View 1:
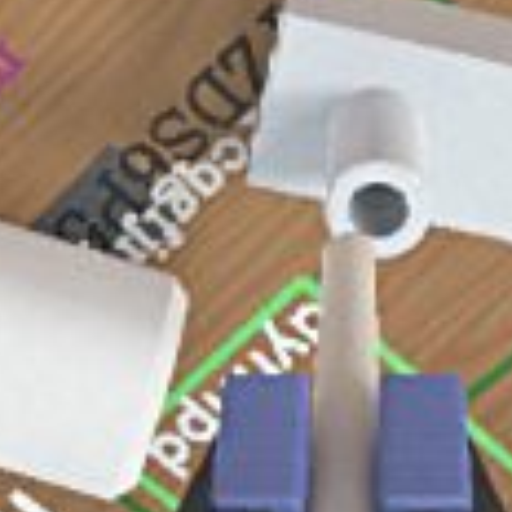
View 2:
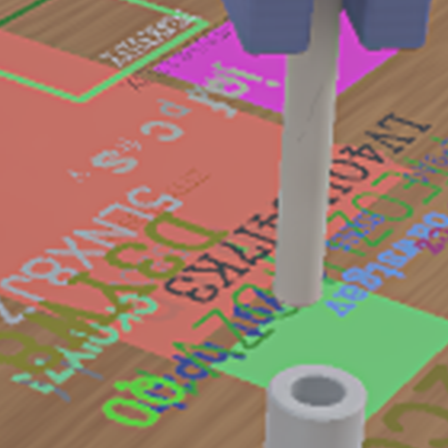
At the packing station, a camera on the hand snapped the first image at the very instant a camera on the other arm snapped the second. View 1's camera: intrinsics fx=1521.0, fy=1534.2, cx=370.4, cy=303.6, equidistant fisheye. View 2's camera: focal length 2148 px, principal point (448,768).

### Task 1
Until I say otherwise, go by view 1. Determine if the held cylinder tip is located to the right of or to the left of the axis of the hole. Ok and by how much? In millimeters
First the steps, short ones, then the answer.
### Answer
Leading end at (349,252), hole at (377,211)
Gap along the axis ≈ 11.9 mm
Pushed straight in, it lands at (350,203)
Its miss has a component of 26.9 px to the left
Scale that way ≈ 9.1 px/mm
Offset = 26.9 / 9.1 = 3.0 mm
So: 3.0 mm left
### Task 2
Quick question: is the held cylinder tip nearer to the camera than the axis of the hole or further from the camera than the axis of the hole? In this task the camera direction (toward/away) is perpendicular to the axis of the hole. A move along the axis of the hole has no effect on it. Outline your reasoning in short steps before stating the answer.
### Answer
View 1: leading end at (349,252), hole at (377,211)
View 2: leading end at (297,298), hole at (317,389)
Let g be the gap along the axis, d the offset away from view 1's camera, and s the offset to the right in view 1
s ≈ -3.0 mm
In view 1 it looks 4.2 mm out along the axis: 0.43 g + 0.9 d + 0.02 s = 4.2
In view 2 it looks 10.1 mm out along the axis: 0.84 g - 0.52 d + 0.16 s = 10.1
Solving: g = 12.0 mm, d = -1.0 mm
So: nearer
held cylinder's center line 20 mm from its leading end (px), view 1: (346,353)
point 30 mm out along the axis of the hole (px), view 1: (378,351)
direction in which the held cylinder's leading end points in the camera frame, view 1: [0.00, -0.48, 0.88]
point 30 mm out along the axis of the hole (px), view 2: (334,156)
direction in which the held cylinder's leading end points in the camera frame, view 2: [-0.10, 0.73, 0.67]
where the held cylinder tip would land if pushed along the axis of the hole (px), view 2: (291,387)
